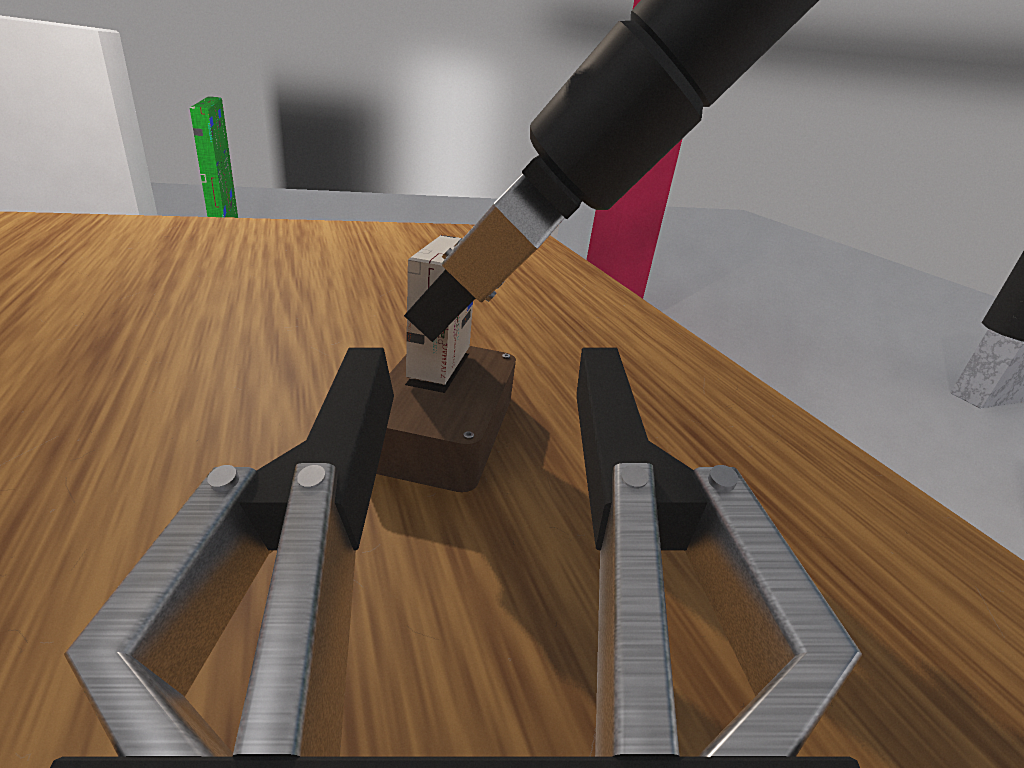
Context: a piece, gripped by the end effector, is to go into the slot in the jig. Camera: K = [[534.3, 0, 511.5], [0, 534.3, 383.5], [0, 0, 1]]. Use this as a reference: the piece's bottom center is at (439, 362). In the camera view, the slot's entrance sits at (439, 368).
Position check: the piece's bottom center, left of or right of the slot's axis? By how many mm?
0.1 mm right
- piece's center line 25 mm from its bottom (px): (442, 314)
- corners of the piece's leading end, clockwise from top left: (436, 342), (467, 348), (443, 384), (408, 377)
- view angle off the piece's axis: 62 degrees
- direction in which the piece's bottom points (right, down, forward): [-0.11, 0.86, 0.49]
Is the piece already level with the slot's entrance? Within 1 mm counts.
no
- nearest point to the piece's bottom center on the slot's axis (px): (439, 362)
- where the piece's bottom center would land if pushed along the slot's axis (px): (439, 368)
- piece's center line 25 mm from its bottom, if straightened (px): (442, 314)
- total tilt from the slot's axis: 0 degrees
